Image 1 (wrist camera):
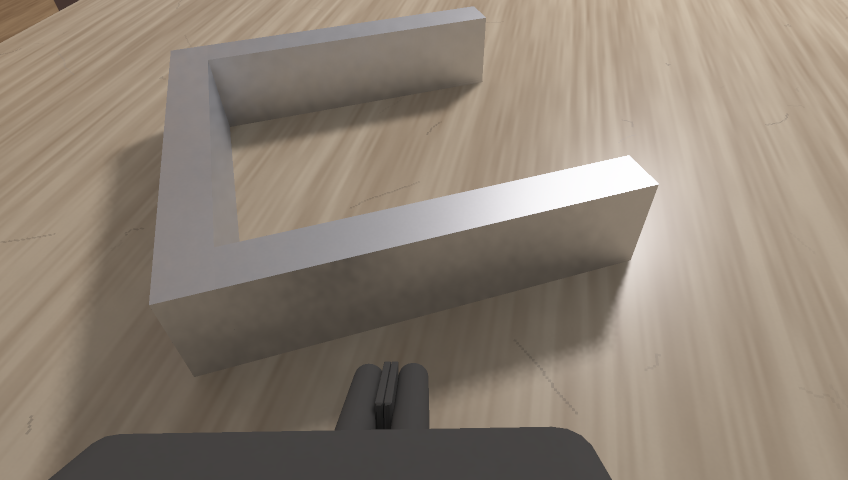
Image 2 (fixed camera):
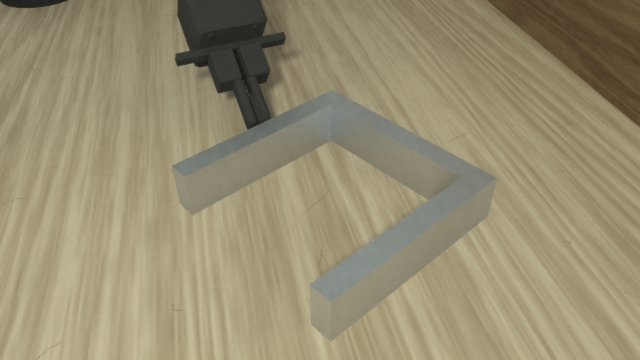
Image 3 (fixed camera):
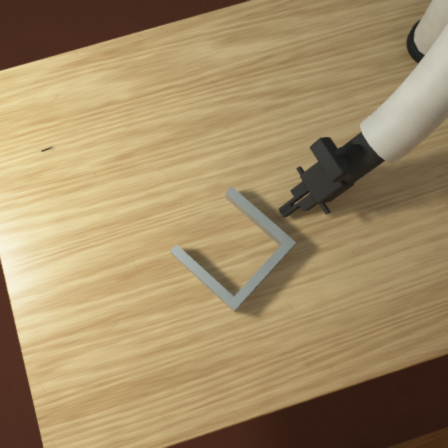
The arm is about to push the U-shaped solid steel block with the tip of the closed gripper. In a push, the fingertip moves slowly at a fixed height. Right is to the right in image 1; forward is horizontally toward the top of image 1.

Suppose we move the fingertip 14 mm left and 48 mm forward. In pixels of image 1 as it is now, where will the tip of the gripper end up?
(352, 251)

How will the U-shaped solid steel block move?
It slides along with almost no turn.

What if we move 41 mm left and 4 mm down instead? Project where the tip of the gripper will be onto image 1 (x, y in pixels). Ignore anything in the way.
(229, 403)

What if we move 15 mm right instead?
(456, 392)
